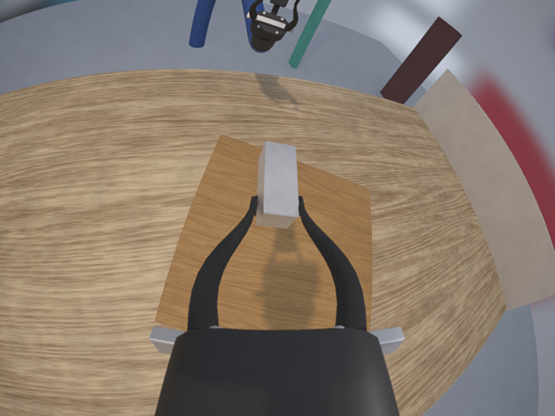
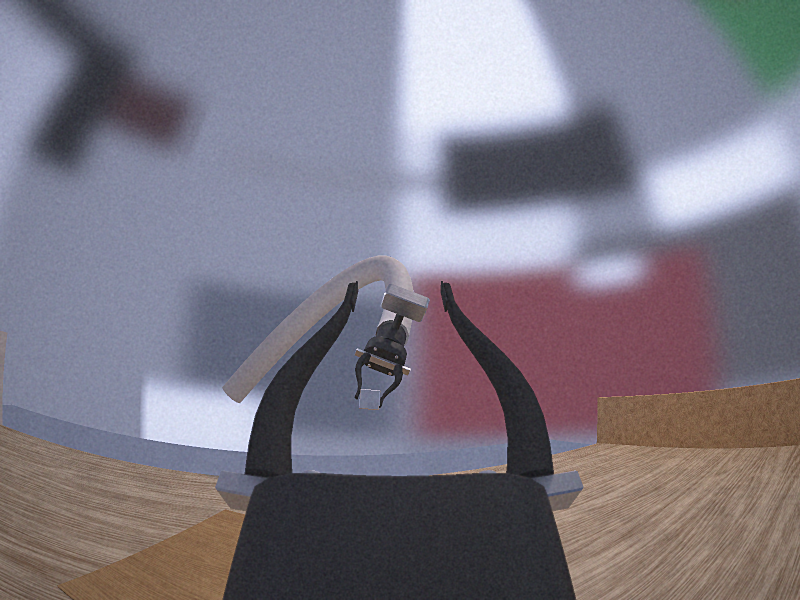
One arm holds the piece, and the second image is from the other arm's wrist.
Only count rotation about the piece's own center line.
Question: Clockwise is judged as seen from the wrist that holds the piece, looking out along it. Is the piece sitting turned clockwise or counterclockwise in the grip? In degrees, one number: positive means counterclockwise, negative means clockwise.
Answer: -16.3

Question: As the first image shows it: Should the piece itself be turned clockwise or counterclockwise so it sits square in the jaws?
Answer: Counterclockwise
